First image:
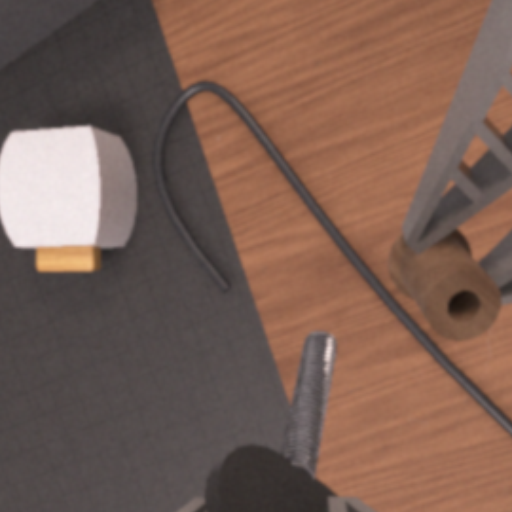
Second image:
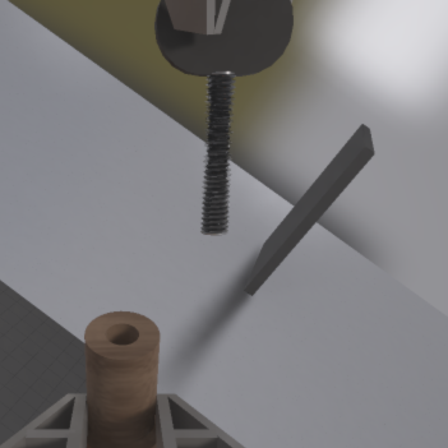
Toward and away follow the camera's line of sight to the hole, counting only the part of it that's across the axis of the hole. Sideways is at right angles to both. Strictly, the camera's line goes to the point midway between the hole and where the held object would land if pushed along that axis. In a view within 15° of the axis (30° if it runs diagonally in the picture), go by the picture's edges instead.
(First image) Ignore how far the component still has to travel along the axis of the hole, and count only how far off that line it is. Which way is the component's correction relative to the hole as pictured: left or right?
Right
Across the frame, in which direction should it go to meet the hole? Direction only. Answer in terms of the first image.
right
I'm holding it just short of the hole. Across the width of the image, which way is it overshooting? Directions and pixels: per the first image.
To the left.
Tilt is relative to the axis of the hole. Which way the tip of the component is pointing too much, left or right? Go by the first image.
It points too much to the right.
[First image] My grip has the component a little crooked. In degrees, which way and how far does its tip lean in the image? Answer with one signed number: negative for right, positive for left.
-20°
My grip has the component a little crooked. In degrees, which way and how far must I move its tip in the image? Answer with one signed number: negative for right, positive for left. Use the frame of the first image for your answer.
20°
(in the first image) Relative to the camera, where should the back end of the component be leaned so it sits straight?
Toward the camera
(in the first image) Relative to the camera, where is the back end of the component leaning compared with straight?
Away from the camera
